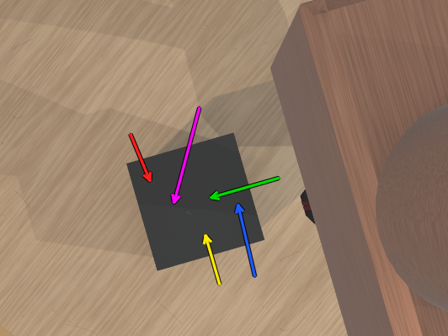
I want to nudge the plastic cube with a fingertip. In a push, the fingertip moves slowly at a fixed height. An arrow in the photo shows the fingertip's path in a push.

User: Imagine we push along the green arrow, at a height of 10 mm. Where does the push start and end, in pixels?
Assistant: From (278, 178) to (211, 197)

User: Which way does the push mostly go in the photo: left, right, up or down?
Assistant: left

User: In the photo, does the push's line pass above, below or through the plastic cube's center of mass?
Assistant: Through it

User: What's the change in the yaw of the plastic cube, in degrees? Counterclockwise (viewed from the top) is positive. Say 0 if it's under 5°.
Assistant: 0
